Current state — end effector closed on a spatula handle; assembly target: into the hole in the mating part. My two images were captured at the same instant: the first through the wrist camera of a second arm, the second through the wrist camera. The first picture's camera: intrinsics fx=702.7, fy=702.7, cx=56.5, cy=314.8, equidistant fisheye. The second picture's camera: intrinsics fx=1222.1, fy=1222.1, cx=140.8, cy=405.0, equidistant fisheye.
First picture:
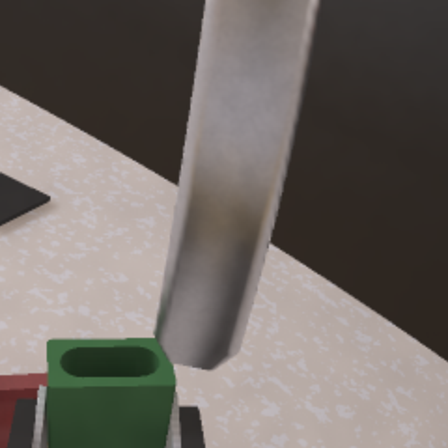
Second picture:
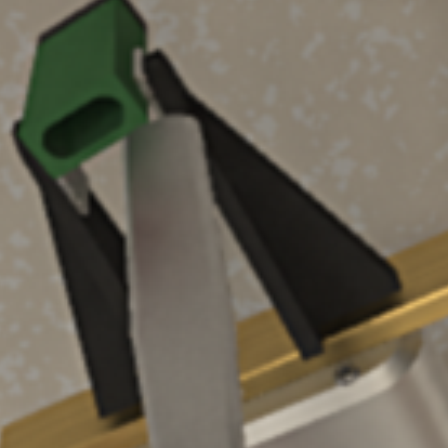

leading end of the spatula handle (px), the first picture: (192, 361)
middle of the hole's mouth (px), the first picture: (110, 361)
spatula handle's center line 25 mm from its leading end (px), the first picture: (226, 208)
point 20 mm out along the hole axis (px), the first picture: (117, 249)
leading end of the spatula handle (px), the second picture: (158, 126)
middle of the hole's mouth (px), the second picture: (83, 127)
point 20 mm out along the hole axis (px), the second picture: (77, 187)
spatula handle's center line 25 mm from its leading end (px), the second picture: (168, 201)
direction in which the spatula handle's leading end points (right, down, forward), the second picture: [-0.04, -0.61, 0.79]
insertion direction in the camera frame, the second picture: [0.00, -0.63, 0.78]
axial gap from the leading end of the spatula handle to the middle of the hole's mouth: 4.3 mm
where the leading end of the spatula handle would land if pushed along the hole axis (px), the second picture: (158, 114)
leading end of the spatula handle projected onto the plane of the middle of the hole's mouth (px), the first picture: (188, 382)

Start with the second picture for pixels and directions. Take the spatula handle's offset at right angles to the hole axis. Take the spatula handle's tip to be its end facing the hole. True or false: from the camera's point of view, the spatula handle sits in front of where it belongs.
True

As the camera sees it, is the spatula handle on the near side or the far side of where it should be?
the near side

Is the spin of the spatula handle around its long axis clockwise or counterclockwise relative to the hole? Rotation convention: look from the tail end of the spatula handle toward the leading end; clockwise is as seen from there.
clockwise

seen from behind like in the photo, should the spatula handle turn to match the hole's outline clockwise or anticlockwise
anticlockwise

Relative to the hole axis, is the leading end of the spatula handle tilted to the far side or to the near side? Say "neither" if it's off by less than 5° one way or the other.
neither

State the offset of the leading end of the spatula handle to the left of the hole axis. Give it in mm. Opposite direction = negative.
-11.8

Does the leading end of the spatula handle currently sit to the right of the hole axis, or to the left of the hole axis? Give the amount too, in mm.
11.8 mm right

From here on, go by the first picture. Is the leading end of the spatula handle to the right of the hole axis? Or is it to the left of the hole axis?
right
